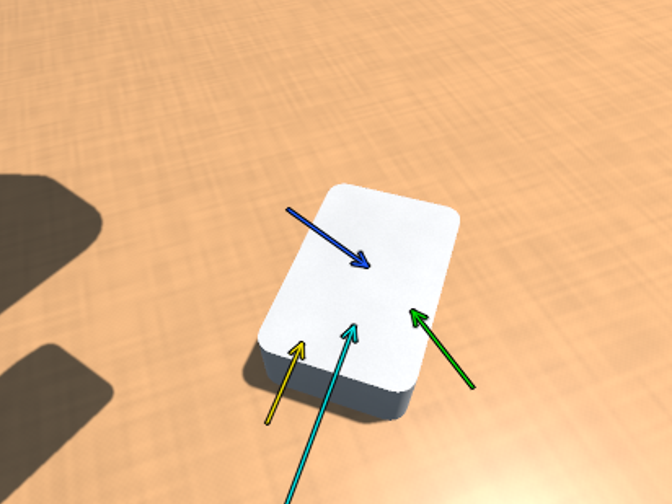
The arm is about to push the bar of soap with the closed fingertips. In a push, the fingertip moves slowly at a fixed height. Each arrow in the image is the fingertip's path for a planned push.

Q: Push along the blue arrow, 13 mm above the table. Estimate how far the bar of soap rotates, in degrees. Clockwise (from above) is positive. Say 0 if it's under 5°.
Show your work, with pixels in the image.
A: The push goes from (288, 209) to (366, 265).
In the image, it goes mostly right.
The center of mass is at (365, 291).
The push's line passes above the center of mass.
Pushing right, above the center of mass, turns it clockwise.
Answer: 23
